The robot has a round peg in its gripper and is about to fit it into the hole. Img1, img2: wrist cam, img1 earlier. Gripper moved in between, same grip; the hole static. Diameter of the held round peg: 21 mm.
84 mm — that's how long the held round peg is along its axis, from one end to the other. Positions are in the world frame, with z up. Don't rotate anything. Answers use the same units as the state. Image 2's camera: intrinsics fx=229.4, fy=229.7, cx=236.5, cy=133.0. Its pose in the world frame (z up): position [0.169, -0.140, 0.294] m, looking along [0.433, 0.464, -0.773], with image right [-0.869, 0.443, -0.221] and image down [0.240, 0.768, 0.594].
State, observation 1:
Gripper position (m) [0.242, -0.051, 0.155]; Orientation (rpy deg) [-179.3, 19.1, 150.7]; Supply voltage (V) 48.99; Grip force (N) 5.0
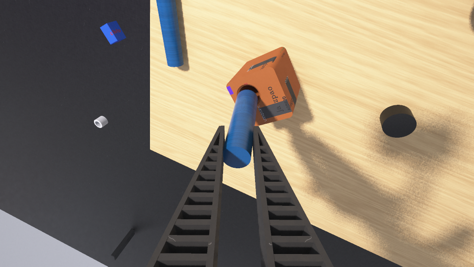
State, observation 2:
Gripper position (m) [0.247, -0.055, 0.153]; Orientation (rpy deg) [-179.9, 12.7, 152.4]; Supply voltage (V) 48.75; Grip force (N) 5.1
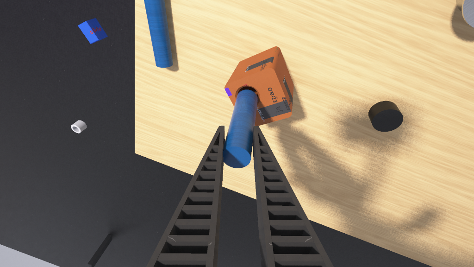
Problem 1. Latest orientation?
[-179.9, 12.7, 152.4]

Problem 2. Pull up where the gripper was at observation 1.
[0.242, -0.051, 0.155]
